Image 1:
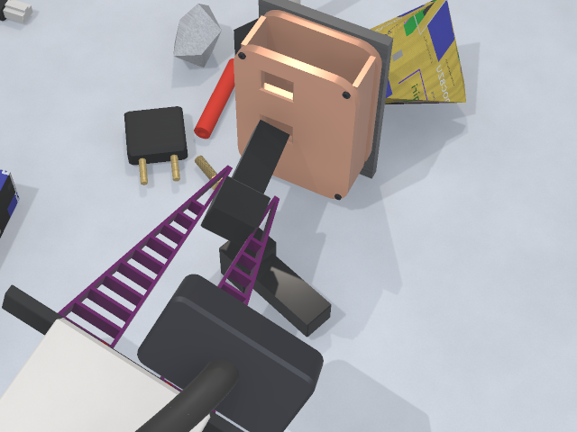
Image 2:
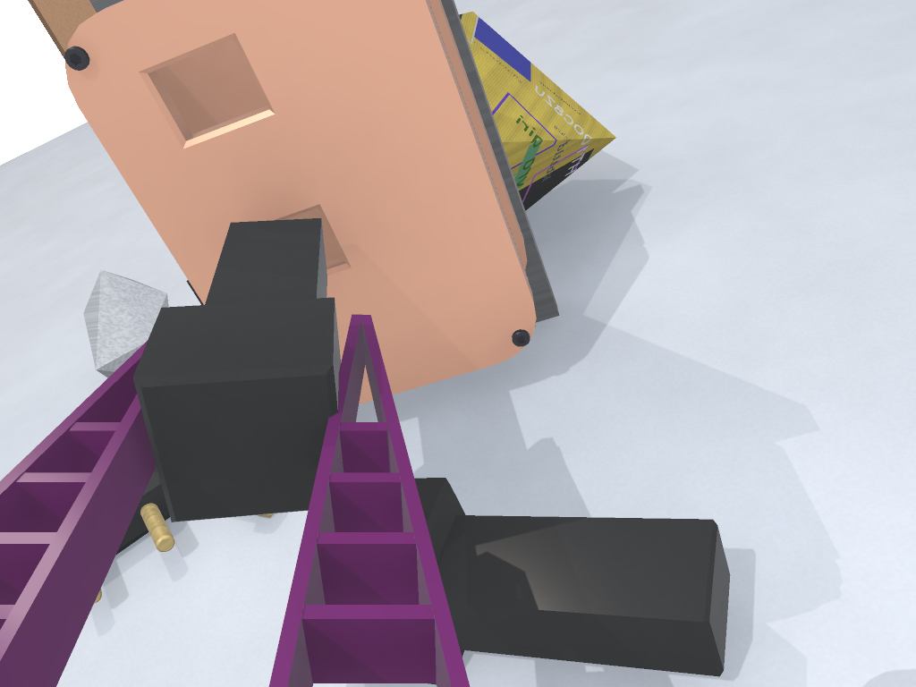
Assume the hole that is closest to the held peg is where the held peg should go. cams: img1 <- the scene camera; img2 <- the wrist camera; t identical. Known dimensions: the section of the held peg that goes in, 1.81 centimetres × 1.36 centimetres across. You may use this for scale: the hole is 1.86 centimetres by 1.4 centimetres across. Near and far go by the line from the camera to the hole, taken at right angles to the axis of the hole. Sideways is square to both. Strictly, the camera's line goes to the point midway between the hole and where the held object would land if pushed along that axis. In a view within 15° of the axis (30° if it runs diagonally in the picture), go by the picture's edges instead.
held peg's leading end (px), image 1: [271, 132]
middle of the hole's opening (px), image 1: [276, 129]
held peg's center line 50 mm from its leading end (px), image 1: [239, 203]
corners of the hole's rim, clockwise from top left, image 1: [261, 115], [291, 127], [291, 143], [261, 131]
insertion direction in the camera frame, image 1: [0.45, -0.74, 0.51]
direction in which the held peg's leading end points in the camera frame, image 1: [0.33, -0.78, 0.53]
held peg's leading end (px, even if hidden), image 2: [280, 249]
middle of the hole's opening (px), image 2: [292, 251]
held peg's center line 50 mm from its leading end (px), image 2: [258, 385]
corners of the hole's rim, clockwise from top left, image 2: [238, 237], [317, 209], [345, 265], [269, 290]
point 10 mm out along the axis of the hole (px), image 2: [284, 273]
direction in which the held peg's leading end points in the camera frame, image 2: [-0.12, -0.52, 0.84]
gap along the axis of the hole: 5 mm
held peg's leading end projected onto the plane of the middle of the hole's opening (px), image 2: [285, 237]
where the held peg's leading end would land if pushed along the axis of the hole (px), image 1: [276, 125]
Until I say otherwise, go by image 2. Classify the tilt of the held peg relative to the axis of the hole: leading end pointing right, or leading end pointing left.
left
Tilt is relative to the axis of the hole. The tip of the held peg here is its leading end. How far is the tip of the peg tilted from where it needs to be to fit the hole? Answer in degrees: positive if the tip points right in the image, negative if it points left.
-5°
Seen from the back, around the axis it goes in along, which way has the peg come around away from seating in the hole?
Clockwise
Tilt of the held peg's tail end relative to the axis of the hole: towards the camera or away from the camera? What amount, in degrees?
towards, 5°
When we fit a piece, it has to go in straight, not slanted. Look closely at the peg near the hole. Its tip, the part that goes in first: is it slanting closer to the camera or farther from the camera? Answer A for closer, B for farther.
B
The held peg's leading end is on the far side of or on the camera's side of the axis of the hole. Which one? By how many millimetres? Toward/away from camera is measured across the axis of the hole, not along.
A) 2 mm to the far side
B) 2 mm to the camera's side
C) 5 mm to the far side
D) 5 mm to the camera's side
B
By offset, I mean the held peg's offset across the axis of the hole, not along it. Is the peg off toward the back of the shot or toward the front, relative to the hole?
Toward the front
